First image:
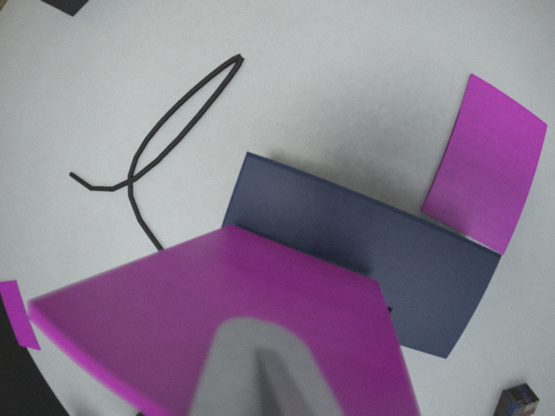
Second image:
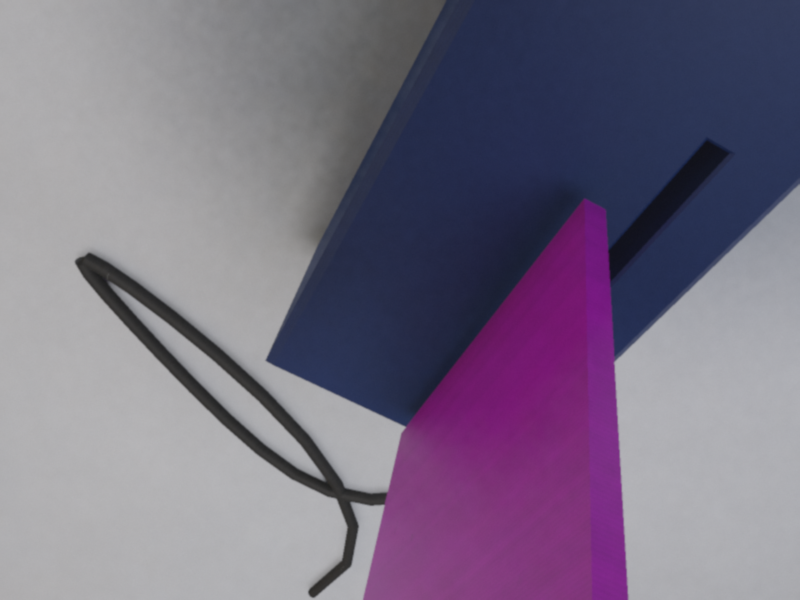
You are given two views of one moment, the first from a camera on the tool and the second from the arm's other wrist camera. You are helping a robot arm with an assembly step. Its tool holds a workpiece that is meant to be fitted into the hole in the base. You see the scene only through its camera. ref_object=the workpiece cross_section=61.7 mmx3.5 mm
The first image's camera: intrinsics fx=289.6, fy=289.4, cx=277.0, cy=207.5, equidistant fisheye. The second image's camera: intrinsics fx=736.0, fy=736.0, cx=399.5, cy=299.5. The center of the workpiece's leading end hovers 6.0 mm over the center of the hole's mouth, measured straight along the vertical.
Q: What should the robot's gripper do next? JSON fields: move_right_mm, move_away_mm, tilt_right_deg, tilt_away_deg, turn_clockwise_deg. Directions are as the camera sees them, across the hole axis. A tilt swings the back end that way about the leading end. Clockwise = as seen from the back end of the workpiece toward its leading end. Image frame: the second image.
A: {"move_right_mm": 15.7, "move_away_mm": -5.5, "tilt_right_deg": 0, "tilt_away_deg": -1, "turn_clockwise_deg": 1}
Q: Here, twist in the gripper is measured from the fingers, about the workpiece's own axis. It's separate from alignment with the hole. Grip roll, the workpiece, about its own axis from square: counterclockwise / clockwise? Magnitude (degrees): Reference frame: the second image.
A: 1° counterclockwise
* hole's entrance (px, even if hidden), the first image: (322, 287)
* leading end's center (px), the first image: (302, 257)
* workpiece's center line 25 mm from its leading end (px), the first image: (291, 277)
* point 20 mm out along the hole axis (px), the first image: (319, 307)
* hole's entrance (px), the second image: (585, 294)
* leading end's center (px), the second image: (487, 338)
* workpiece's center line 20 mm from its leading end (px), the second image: (475, 429)
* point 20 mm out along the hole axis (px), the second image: (588, 380)
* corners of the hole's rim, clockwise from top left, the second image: (707, 141), (730, 154), (498, 404), (480, 396)
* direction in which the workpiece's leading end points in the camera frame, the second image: [0.18, -0.63, 0.75]
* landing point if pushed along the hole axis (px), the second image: (490, 315)
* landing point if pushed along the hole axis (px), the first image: (303, 253)
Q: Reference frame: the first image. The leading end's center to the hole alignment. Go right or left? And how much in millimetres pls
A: 11 mm right
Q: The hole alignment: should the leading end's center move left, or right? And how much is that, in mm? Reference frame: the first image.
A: 11 mm right
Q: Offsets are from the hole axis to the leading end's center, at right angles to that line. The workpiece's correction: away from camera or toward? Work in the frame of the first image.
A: Away from the camera.
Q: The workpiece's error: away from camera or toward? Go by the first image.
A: Toward the camera.
